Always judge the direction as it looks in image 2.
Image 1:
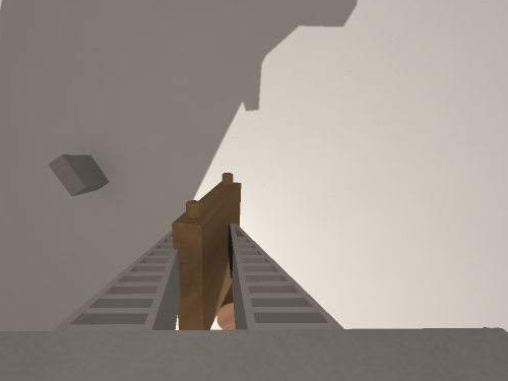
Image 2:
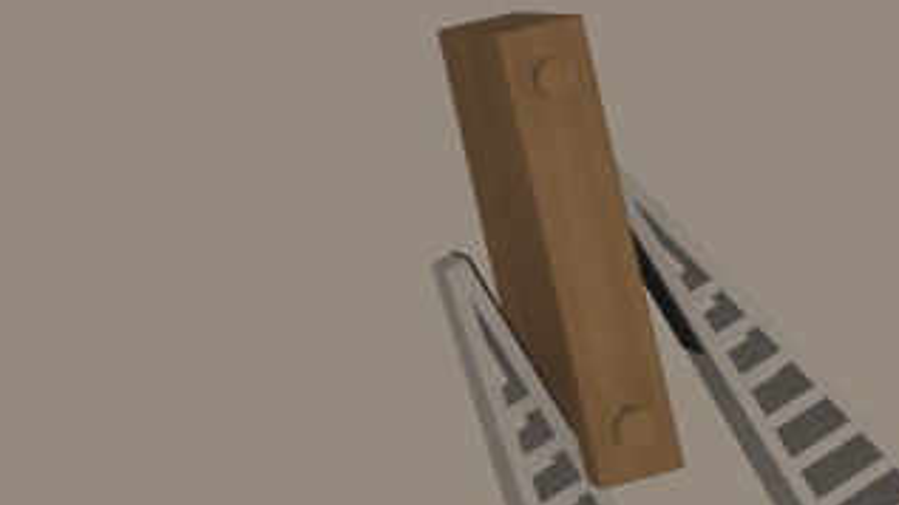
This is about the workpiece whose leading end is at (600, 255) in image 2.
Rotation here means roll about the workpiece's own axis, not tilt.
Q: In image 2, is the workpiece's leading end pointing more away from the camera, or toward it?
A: toward
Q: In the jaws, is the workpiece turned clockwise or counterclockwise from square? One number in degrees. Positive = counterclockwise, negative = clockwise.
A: -18
